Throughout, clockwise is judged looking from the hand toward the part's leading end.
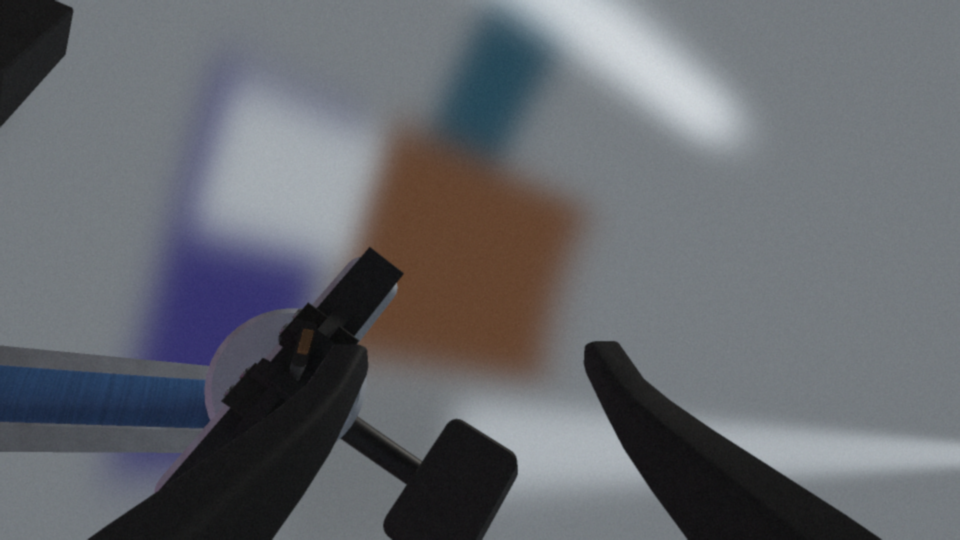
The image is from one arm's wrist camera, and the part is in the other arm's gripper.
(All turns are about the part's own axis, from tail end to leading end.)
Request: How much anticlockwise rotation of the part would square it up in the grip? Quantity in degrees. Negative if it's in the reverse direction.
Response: 24
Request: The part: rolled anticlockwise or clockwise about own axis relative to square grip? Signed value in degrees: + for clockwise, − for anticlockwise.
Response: 24
